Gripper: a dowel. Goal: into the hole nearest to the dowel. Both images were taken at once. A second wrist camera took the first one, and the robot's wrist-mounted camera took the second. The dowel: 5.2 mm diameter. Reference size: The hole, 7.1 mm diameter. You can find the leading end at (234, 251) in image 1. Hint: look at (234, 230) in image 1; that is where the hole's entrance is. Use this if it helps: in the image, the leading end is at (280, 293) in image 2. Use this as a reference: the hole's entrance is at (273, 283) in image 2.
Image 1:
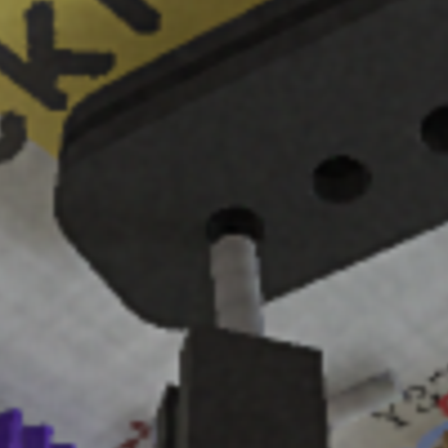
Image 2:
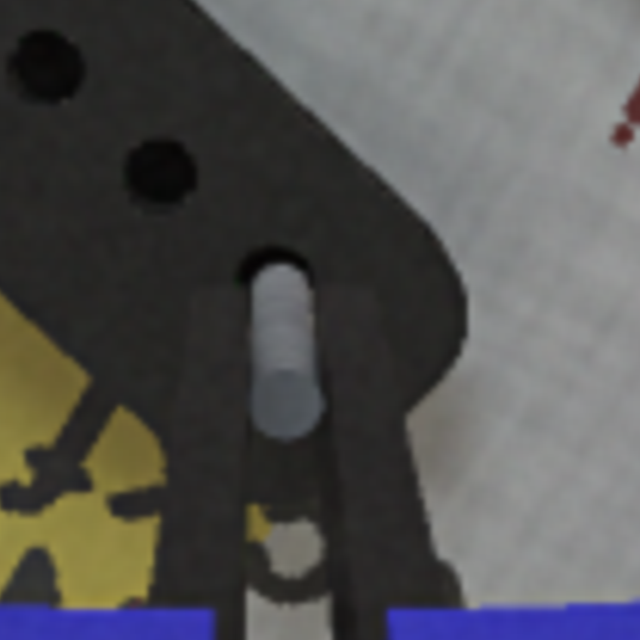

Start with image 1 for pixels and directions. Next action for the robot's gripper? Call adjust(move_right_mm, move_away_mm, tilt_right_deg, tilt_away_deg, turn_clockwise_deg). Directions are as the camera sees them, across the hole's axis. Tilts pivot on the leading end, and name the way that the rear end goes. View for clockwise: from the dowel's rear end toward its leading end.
adjust(0.3, -0.6, 0, 0, 0)

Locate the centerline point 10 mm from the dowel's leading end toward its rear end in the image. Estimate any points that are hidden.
(239, 307)

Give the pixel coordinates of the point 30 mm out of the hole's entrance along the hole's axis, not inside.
(251, 412)

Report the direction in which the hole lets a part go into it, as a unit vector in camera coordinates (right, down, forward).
[-0.04, -0.68, 0.74]

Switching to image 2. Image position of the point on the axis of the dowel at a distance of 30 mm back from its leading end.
(285, 395)

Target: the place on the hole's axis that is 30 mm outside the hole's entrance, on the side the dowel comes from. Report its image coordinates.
(275, 380)

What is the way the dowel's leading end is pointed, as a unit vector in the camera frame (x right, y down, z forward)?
[0.00, -0.13, 0.99]

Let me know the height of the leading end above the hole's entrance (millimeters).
3.4 mm

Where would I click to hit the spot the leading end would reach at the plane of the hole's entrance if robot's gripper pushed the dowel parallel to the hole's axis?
(280, 284)

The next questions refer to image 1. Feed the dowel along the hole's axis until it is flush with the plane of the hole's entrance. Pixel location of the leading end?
(232, 234)
